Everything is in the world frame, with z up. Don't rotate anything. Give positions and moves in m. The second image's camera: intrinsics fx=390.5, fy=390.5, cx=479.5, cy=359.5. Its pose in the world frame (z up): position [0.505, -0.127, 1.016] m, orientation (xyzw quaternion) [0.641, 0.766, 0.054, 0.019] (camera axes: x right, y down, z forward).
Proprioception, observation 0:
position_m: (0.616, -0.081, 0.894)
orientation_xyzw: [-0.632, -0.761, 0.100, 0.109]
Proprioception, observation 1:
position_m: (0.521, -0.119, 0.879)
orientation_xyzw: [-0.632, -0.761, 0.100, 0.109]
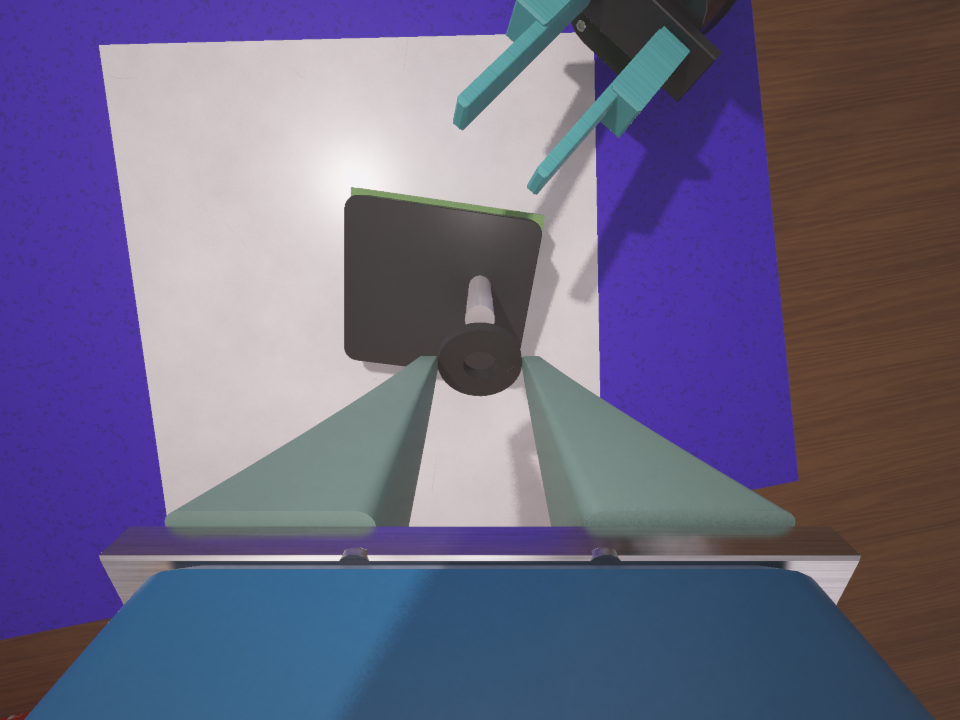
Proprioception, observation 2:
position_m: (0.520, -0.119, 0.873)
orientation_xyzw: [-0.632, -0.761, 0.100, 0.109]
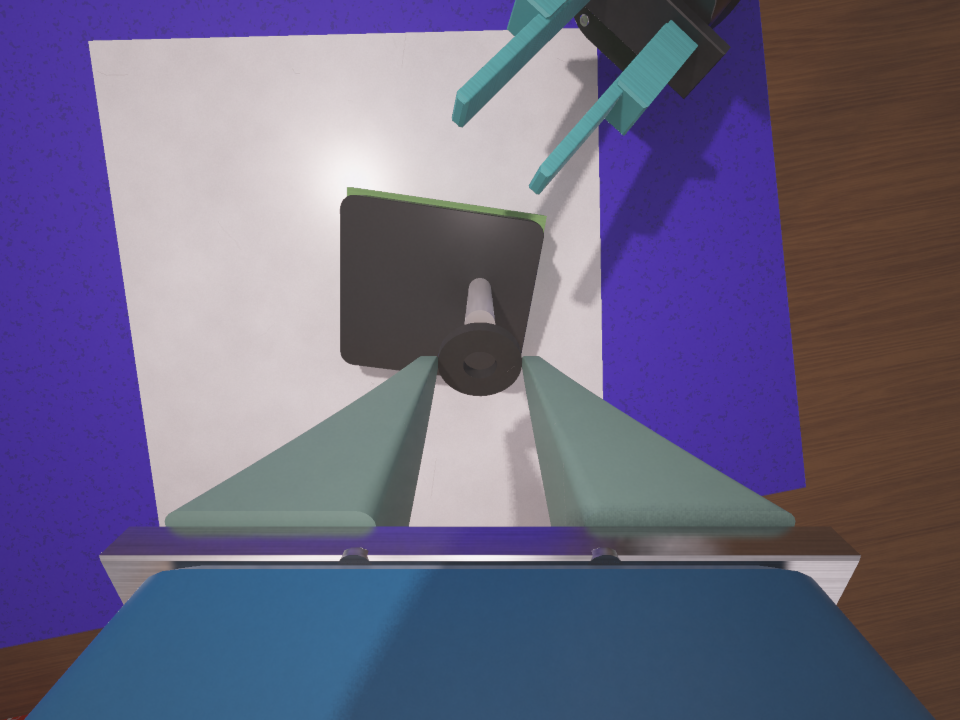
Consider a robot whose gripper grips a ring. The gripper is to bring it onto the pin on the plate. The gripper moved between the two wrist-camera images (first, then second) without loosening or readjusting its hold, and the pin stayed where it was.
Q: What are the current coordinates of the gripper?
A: (0.520, -0.119, 0.873)
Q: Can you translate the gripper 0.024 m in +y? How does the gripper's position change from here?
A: (0.000, 0.024, 0.000)
